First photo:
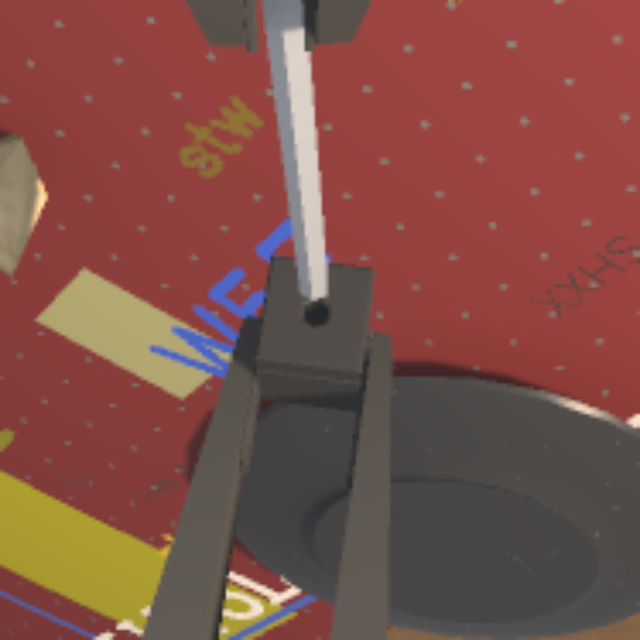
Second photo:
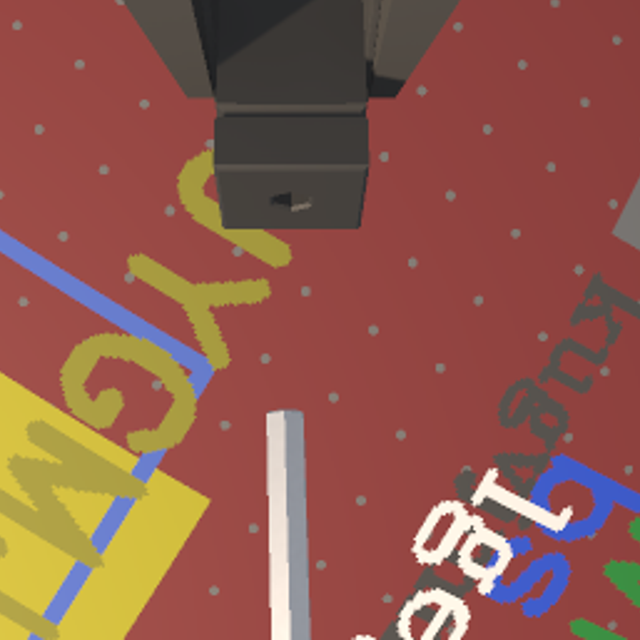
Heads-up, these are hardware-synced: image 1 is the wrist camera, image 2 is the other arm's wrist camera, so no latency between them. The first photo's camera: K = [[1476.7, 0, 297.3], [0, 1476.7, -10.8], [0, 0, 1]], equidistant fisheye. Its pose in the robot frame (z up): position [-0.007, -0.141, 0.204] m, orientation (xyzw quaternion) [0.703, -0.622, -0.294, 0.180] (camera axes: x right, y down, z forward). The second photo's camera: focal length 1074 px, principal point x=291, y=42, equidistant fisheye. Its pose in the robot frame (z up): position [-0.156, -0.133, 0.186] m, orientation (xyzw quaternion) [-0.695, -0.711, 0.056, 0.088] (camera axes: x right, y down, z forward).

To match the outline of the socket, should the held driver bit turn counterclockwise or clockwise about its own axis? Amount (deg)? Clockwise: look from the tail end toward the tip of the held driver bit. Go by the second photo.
Hard to tell from this view: probably between 6° clockwise and 23° counterclockwise. I'd look again from closer, or from another side.
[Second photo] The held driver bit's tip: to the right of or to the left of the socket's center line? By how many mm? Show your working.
Tip at x=285, y=412, socket at x=291, y=201
Gap along the axis ≈ 21.3 mm
Pushed straight in, it lands at x=285, y=186
Its miss has a component of 5.6 px left
Scale that way ≈ 10.71 px/mm
Offset = 5.6 / 10.71 = 0.5 mm
=> left, 0.5 mm
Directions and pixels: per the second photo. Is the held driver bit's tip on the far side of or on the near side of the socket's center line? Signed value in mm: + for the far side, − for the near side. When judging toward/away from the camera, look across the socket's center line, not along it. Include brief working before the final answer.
The second photo: tip at x=285, y=412, socket at x=291, y=201
The first photo: tip at x=314, y=287, socket at x=315, y=312
Let g be the gap along the axis, d the offset away from the second photo's camera, and s the offset to the right in the second photo
s ≈ -0.5 mm
In the second photo it looks 18.0 mm out along the axis: 0.91 g + 0.41 d = 18.0
In the first photo it looks 2.9 mm out along the axis: 0.3 g + 0.94 d + 0.16 s = 2.9
Solving: g = 21.4 mm, d = -3.7 mm
=> -3.7
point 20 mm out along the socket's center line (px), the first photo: x=314, y=262
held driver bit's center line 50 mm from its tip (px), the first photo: x=294, y=102
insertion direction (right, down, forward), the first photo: [0.02, 0.50, 0.87]
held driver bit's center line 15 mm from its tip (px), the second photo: x=289, y=588
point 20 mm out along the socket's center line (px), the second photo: x=291, y=407
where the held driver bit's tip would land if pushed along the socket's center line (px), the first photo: x=315, y=338
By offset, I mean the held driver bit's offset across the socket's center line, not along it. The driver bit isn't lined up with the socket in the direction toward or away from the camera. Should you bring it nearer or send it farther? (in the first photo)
Farther
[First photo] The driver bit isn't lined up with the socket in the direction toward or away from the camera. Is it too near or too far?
Too near
